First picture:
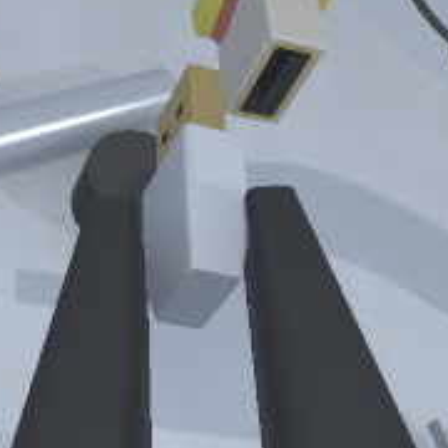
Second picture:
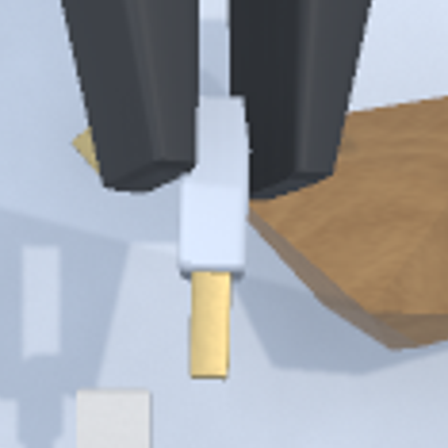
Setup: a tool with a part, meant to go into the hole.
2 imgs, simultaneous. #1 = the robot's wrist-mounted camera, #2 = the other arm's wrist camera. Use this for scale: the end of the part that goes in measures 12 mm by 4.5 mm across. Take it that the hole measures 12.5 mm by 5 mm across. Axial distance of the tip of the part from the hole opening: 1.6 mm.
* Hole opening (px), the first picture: (274, 83)
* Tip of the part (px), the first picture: (187, 97)
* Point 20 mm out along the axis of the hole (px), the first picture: (293, 204)
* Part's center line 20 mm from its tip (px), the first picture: (192, 217)
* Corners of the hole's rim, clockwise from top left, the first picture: (276, 46), (312, 54), (271, 117), (238, 110)
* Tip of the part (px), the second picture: (208, 378)
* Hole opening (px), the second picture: (114, 391)
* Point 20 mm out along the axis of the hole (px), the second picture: (114, 215)
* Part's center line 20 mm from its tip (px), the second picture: (214, 206)
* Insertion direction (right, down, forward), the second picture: [0.00, 1.00, 0.02]
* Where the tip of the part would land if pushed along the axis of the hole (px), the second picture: (208, 392)
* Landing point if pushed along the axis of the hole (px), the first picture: (186, 88)
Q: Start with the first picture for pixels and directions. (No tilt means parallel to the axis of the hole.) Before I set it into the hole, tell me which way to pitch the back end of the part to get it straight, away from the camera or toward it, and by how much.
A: Away from the camera by 2°
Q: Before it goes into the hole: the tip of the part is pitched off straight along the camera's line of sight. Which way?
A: Away from the lens
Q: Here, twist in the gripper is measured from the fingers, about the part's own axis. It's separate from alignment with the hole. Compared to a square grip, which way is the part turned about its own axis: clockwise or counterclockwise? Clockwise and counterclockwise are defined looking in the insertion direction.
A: Clockwise
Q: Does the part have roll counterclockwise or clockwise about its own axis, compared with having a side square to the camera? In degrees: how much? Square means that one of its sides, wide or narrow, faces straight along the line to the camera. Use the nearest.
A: 24 degrees clockwise
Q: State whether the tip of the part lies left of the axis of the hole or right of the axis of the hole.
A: Left
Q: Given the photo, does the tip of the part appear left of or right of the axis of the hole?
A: Left
